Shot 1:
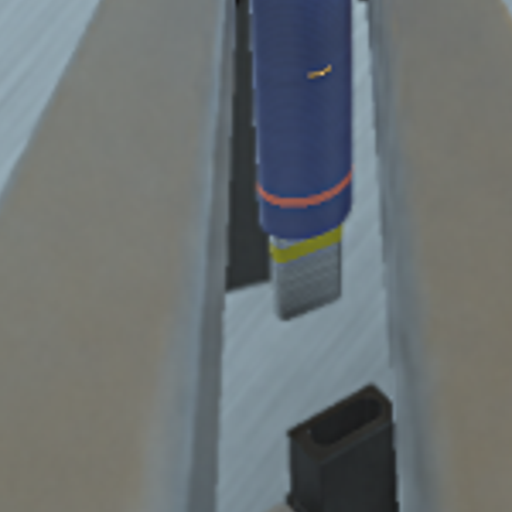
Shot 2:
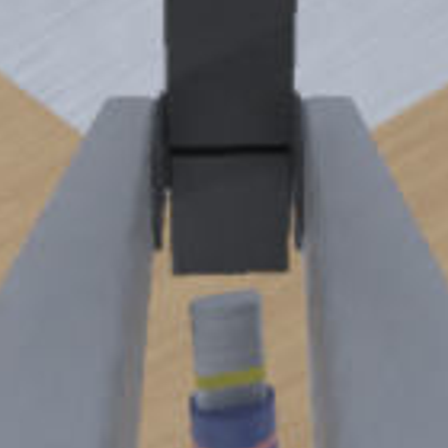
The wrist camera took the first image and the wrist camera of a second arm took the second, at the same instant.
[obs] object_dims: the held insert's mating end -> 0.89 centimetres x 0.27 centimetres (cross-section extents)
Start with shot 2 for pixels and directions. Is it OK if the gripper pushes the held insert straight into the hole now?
No. Tilt the held insert's back end 3° left and 5° farther from the camera, pivoting on its tip. Twist it 9° counterclockwise, as seen from its back end. Shift the held insert 7.4 mm closer to the camera. Then guide it straight in.
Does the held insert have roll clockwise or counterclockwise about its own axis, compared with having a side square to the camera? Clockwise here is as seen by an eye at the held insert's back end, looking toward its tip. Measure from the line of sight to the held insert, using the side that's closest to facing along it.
clockwise
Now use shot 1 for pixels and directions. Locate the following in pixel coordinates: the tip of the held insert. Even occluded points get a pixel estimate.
(308, 303)
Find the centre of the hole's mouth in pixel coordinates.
(346, 420)
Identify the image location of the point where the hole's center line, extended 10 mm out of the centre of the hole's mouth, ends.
(345, 360)
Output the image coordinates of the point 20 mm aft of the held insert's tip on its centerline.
(305, 183)
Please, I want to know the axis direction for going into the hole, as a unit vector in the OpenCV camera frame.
[0.03, 0.86, 0.51]
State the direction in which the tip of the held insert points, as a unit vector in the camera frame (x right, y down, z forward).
[0.02, 0.81, 0.59]
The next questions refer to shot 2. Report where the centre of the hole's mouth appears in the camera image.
(229, 257)
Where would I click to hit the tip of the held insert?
(225, 299)
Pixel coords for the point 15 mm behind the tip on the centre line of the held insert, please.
(231, 394)
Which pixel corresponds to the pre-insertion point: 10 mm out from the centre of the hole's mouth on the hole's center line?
(229, 323)
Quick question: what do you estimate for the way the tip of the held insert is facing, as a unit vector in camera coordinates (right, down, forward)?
[-0.05, -0.85, -0.53]
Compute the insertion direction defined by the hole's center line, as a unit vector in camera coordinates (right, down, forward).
[0.01, -0.80, -0.60]
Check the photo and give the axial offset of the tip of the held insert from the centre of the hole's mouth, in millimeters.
13.1
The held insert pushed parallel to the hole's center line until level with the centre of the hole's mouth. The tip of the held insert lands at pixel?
(225, 214)
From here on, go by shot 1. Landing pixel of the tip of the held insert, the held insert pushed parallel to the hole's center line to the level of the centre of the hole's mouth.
(310, 382)
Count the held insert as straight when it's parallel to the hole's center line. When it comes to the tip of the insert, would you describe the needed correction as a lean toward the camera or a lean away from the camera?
Toward
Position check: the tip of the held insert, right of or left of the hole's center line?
left
